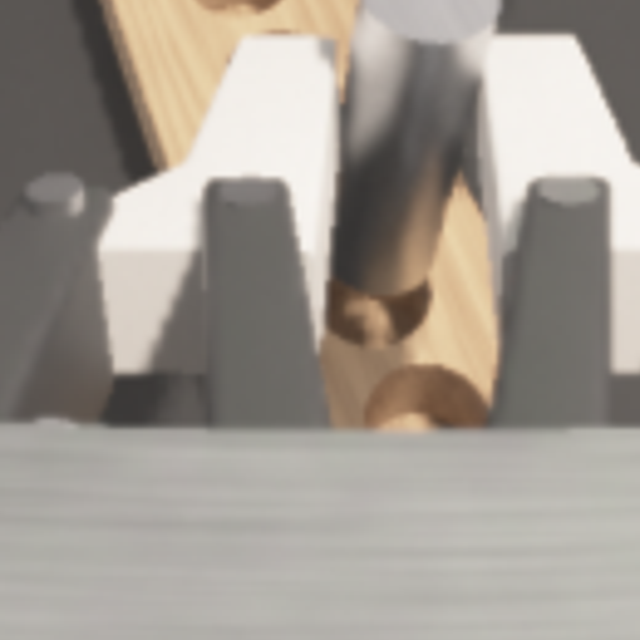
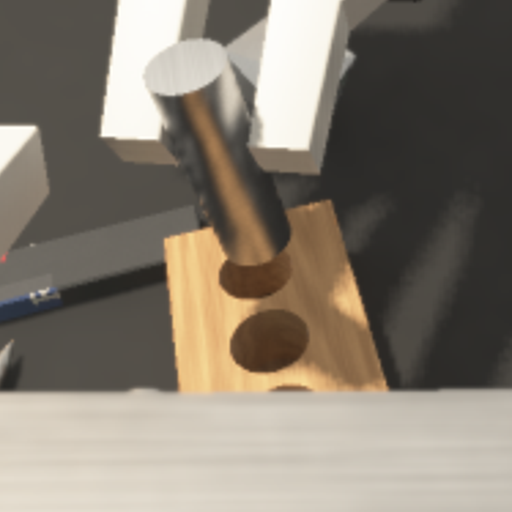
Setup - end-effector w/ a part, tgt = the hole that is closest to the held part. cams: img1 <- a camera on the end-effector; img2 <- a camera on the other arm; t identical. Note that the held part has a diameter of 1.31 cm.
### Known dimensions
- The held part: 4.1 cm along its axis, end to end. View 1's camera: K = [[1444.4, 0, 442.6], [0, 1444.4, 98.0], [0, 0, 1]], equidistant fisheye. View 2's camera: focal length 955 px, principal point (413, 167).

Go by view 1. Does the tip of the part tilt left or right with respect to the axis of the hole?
Left
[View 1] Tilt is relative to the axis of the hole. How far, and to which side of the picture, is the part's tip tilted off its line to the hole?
4° to the left
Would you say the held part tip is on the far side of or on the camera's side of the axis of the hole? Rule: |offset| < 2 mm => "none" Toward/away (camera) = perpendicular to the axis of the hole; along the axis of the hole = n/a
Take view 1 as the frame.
Camera's side
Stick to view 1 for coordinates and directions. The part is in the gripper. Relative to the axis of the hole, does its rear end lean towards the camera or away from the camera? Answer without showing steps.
Away
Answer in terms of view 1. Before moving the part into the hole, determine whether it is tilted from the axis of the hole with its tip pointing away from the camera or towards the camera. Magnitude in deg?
Towards, 5°
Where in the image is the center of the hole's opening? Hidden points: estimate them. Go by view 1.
(372, 293)
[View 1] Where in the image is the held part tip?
(378, 247)
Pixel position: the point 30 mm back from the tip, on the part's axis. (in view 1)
(414, 69)
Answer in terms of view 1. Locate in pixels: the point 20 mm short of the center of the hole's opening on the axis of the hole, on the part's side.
(378, 210)
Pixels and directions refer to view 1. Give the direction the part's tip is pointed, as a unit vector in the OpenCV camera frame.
[-0.15, 0.65, 0.74]
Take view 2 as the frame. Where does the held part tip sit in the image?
(256, 237)
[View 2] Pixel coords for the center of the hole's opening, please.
(269, 340)
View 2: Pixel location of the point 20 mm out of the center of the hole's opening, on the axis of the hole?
(250, 270)
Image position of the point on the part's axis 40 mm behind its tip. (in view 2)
(186, 70)
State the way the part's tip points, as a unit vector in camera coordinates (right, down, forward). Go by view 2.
[0.15, 0.69, 0.71]
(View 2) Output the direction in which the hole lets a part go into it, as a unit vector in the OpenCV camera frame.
[0.07, 0.74, 0.66]
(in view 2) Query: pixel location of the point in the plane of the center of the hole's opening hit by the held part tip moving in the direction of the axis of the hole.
(276, 315)
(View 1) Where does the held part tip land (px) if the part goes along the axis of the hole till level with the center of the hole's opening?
(371, 336)
